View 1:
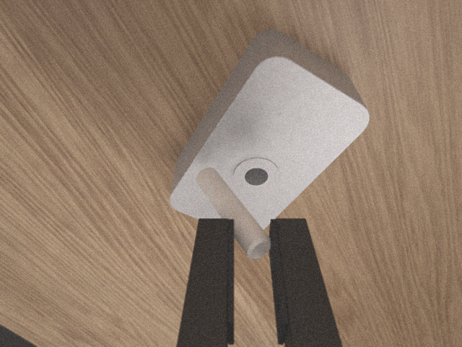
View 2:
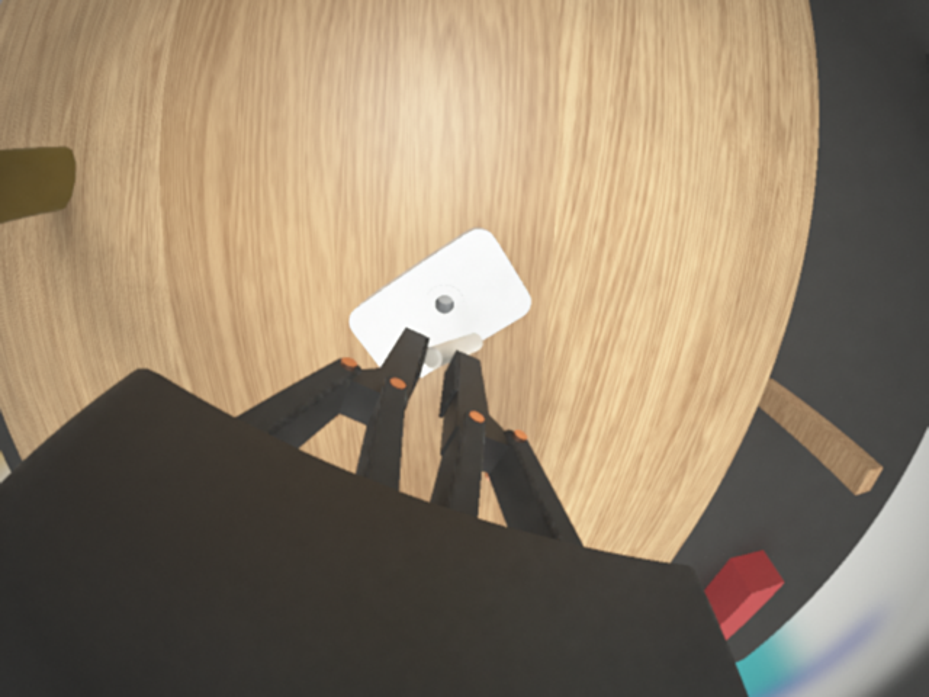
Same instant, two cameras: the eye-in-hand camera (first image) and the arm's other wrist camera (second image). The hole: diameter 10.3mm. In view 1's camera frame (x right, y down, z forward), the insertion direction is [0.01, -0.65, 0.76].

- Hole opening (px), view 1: [256, 176]
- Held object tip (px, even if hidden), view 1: [205, 175]
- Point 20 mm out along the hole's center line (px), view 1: [258, 210]
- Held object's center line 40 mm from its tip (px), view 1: [255, 242]
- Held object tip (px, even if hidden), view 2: [475, 341]
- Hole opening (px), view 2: [444, 304]
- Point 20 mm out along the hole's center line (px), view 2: [442, 315]
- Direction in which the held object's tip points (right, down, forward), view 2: [0.42, -0.20, 0.88]
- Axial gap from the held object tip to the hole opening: 9 mm
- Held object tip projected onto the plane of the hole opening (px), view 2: [474, 335]
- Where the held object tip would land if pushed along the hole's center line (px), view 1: [207, 162]
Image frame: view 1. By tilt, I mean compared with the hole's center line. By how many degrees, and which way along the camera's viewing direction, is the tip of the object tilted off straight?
4° away from the camera
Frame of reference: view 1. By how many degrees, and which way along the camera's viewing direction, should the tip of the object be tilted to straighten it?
4° toward the camera
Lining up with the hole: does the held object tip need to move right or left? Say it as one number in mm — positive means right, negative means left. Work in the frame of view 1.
21
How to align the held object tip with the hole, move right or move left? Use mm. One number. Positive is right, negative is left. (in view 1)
21
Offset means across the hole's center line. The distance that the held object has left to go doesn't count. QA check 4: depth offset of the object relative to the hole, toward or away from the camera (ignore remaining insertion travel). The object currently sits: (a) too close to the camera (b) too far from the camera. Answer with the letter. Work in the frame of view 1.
a
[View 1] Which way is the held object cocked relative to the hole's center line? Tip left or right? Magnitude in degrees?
Left, 27°
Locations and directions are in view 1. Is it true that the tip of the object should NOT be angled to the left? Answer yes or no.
yes
